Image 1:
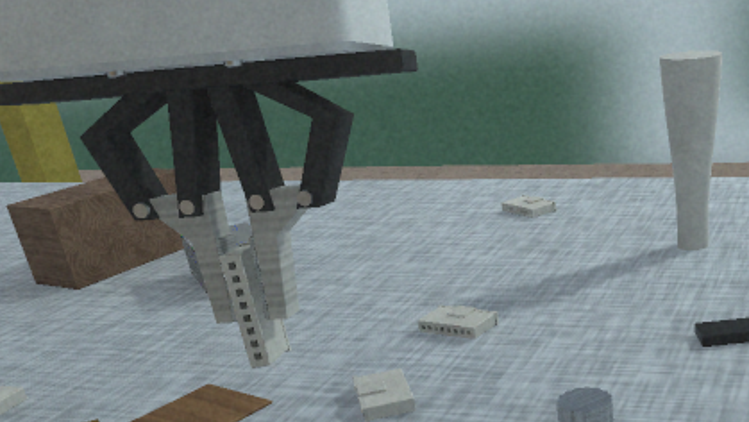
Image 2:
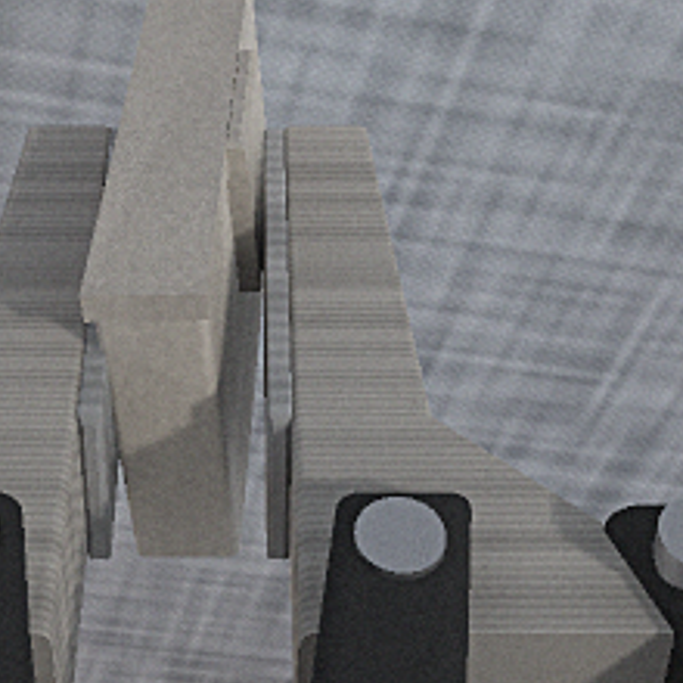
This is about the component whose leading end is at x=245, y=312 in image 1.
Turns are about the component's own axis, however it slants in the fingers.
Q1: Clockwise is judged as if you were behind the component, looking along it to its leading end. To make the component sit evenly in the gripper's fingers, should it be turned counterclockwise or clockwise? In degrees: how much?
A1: 4.1 degrees counterclockwise

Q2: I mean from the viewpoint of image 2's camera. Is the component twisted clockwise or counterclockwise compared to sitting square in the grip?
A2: clockwise
